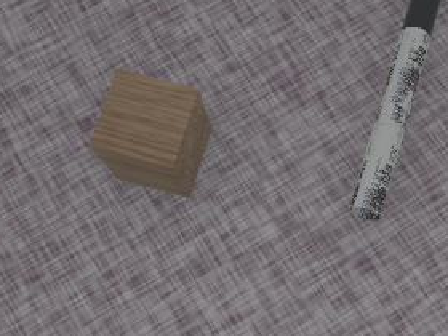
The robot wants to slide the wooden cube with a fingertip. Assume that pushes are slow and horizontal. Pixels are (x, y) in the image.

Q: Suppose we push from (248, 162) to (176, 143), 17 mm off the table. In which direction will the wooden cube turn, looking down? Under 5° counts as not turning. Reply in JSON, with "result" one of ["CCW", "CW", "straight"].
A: {"result": "straight"}
